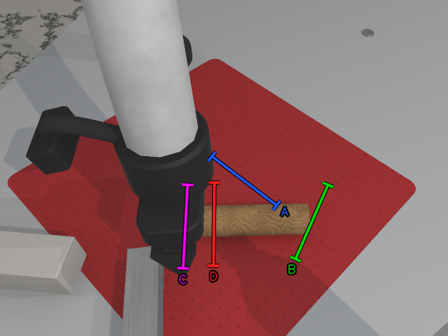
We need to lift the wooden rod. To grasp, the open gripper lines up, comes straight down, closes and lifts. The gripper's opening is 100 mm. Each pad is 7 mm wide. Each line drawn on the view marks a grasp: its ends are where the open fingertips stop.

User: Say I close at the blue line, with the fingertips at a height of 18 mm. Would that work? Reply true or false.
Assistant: false
